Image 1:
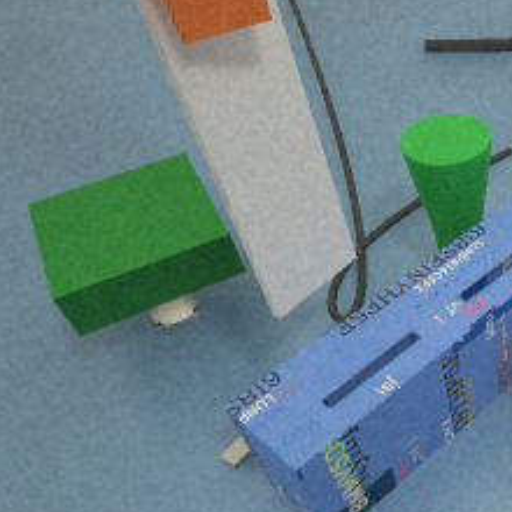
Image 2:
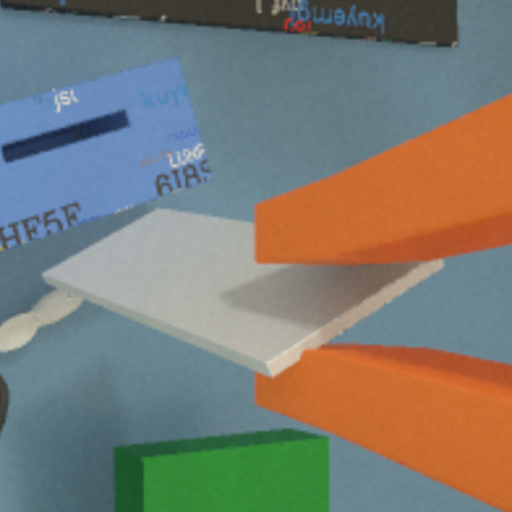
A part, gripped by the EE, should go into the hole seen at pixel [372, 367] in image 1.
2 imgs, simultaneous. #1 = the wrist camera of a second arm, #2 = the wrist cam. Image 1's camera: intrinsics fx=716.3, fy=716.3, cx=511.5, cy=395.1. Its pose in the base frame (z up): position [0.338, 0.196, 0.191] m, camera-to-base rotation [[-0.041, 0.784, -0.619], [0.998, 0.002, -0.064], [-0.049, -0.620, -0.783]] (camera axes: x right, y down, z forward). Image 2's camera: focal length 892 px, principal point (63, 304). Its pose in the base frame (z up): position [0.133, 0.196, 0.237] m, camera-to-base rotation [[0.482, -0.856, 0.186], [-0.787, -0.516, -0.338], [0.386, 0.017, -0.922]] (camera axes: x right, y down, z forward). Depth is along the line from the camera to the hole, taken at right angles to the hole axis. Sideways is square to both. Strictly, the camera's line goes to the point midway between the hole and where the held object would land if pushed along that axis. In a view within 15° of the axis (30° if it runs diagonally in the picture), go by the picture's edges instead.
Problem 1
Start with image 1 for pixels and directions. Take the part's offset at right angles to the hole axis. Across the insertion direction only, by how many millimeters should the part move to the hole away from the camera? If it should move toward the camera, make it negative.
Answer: -26 mm
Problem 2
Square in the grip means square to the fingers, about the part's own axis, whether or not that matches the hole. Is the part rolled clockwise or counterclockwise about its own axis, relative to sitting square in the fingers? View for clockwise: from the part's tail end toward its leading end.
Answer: counterclockwise
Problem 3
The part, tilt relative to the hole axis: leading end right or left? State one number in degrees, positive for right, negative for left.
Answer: +1
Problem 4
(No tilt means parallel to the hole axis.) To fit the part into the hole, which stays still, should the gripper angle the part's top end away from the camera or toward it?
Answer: Angle the top end 9 degrees toward the camera.
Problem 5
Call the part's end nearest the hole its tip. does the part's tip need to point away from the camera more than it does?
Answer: yes
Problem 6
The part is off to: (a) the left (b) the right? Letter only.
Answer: a
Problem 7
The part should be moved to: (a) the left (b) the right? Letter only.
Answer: b
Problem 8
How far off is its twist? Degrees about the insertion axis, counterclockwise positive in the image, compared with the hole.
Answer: +10
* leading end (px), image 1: (317, 286)
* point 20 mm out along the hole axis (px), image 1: (357, 317)
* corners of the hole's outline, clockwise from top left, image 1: (320, 400), (411, 329), (421, 336), (329, 407)
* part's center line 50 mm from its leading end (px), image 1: (253, 115)
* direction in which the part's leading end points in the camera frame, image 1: [0.12, 0.72, 0.68]
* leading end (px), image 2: (103, 244)
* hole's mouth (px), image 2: (67, 135)
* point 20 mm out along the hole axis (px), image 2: (103, 121)
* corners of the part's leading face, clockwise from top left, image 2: (41, 273), (158, 207), (162, 217), (45, 282)
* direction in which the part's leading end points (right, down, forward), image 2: [-0.38, -0.17, 0.91]
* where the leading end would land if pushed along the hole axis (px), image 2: (82, 246)
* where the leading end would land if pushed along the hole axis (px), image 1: (327, 315)
